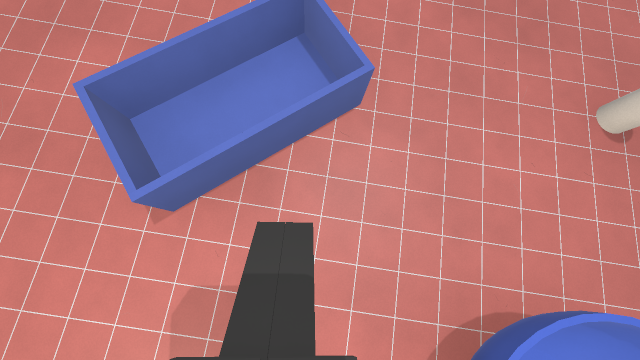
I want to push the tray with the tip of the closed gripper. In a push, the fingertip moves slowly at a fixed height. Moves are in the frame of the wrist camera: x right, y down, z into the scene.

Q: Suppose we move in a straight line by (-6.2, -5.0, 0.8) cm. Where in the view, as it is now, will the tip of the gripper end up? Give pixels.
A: (173, 141)

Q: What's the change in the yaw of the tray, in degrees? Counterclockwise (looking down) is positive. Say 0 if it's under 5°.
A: -26

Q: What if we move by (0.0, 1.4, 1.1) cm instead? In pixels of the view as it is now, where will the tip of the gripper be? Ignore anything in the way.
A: (288, 258)

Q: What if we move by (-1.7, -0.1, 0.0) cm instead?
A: (252, 236)

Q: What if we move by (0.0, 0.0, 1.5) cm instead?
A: (289, 232)
